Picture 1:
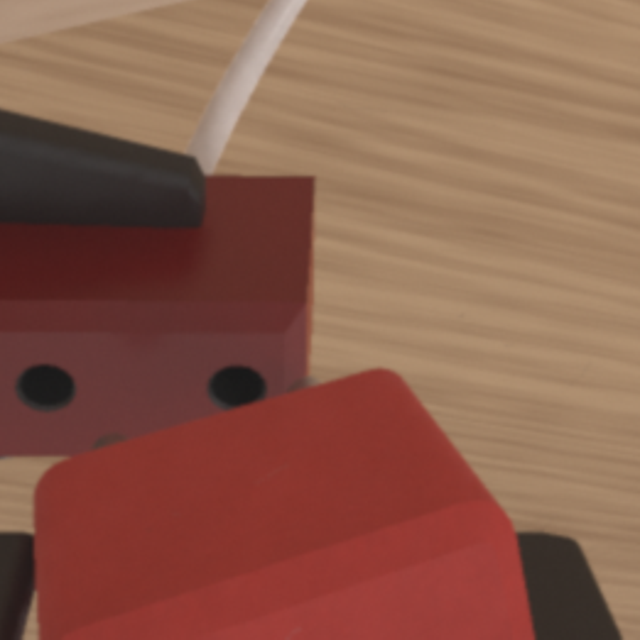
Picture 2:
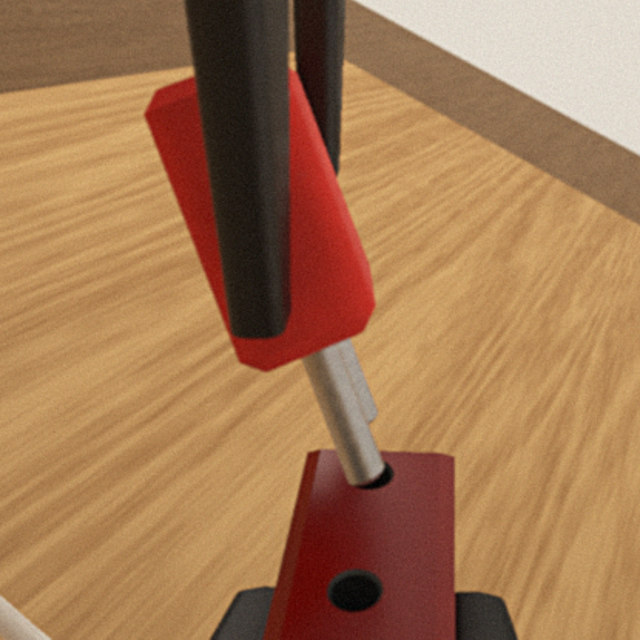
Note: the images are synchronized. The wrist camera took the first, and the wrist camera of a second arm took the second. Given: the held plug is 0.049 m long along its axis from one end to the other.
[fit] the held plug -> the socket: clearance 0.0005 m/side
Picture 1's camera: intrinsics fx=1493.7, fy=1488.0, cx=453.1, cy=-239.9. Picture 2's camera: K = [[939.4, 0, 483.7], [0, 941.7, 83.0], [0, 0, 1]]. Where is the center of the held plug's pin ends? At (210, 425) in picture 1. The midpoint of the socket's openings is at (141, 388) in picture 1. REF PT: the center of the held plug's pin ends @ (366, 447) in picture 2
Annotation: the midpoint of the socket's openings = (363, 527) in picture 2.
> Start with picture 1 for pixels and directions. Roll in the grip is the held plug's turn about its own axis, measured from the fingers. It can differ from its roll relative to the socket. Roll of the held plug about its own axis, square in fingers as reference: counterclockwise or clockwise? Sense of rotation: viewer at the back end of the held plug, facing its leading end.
Counterclockwise

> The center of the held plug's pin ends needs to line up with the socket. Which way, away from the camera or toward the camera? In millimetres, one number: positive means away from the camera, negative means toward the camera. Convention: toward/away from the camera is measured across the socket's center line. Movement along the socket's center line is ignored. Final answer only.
2

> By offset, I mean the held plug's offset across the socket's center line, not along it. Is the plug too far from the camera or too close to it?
Too close to the camera, by 2 mm.

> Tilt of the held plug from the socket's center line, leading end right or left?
Left

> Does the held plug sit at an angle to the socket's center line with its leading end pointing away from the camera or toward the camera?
Away

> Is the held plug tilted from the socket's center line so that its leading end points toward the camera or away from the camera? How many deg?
Away, 26°

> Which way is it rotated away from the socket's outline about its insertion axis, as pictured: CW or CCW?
CCW

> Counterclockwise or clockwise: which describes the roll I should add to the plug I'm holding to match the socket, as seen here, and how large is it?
Clockwise, 9°.

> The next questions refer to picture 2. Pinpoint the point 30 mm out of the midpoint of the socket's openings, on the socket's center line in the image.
(370, 295)

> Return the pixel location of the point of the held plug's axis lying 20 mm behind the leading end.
(308, 297)

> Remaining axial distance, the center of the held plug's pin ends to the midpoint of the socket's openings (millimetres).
5 mm

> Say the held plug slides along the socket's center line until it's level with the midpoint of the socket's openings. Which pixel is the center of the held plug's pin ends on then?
(364, 484)

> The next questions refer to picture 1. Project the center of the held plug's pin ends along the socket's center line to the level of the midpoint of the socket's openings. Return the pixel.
(216, 384)

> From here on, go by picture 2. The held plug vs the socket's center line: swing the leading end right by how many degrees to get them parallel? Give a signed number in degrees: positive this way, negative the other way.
-22
